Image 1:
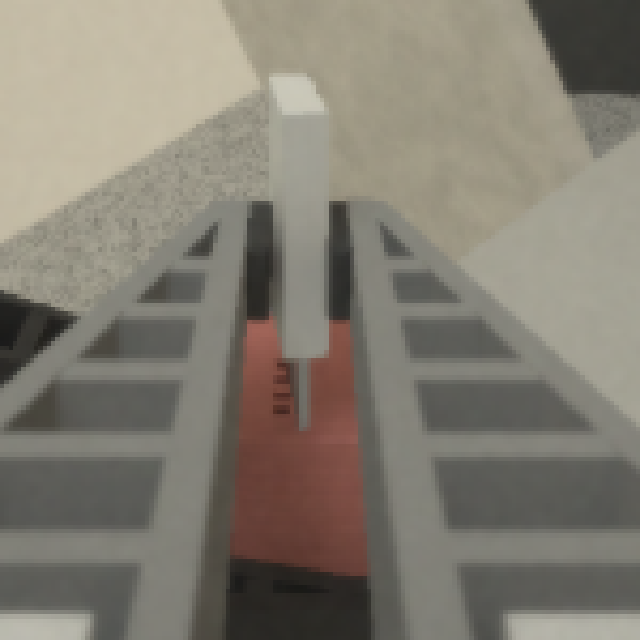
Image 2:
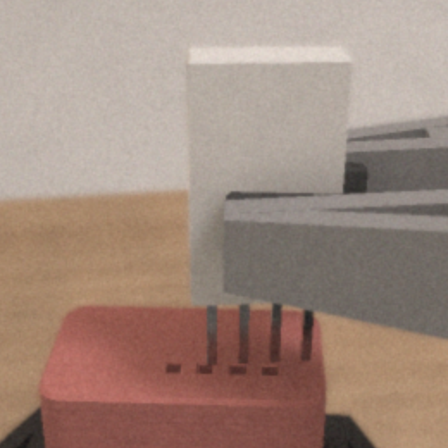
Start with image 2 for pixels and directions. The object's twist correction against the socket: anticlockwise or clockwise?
The twist correction is clockwise.

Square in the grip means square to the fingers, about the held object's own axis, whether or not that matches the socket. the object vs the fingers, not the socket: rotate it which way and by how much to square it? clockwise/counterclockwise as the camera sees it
clockwise, 6°

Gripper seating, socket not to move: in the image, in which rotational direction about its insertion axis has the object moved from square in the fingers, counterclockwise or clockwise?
Counterclockwise

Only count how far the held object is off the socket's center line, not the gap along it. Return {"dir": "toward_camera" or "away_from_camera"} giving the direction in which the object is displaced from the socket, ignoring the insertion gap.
{"dir": "away_from_camera"}

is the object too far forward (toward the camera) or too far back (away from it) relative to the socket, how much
too far back, 2 mm

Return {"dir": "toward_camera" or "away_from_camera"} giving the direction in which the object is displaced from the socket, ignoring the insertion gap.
{"dir": "away_from_camera"}

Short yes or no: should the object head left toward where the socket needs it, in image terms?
Yes

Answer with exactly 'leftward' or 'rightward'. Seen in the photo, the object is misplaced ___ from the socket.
rightward

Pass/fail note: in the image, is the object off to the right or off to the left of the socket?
Off to the right
